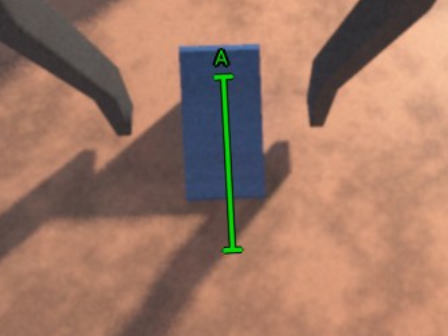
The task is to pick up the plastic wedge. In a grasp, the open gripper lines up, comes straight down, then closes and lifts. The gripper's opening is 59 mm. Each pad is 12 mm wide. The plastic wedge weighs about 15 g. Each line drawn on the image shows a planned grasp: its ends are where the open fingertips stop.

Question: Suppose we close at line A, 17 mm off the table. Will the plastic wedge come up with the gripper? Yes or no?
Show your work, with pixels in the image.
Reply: Open fingertips: (223, 76) and (232, 250)
Way in: a finger hits the plastic wedge at (201, 46).
Answer: No
